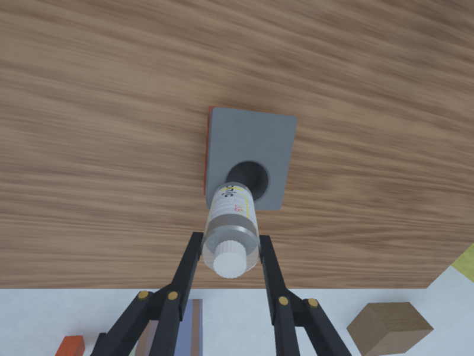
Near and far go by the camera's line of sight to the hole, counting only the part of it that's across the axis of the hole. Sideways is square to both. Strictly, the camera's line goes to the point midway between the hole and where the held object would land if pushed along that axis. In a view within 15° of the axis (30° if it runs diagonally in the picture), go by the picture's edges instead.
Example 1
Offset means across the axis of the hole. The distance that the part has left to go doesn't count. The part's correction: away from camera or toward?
Toward the camera.
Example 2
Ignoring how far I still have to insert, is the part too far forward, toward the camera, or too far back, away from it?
It's too far back.
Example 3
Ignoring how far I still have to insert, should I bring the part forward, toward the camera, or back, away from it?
I should bring it forward.
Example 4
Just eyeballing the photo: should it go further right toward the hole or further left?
It should go further right.
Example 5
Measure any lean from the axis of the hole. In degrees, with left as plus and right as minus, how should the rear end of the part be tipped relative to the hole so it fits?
-10.4°
